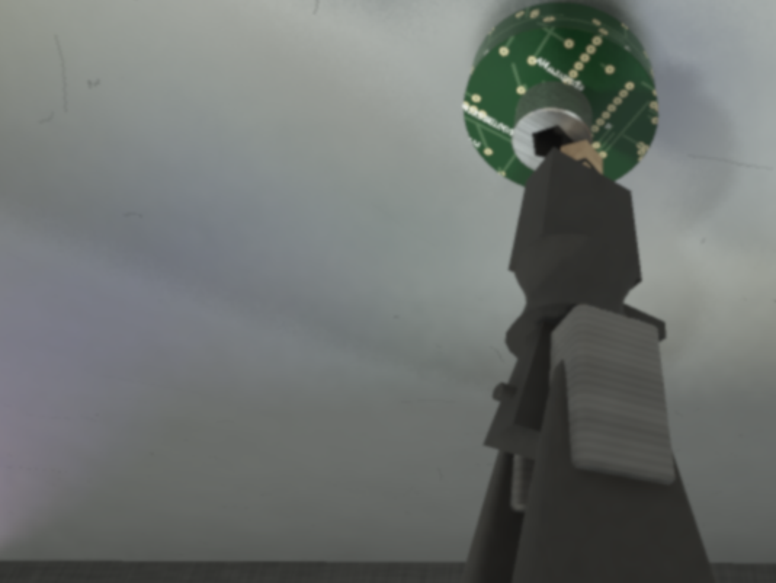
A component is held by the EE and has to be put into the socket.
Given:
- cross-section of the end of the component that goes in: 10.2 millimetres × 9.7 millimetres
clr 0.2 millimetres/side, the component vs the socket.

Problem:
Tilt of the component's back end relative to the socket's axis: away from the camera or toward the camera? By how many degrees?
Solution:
1° toward
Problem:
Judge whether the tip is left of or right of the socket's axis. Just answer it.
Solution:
Right
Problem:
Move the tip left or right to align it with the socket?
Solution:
Left
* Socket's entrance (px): (552, 144)
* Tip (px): (579, 156)
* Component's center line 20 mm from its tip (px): (577, 213)
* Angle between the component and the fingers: 2°
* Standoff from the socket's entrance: 2.0 mm
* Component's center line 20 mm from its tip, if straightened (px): (579, 214)
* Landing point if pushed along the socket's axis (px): (579, 151)
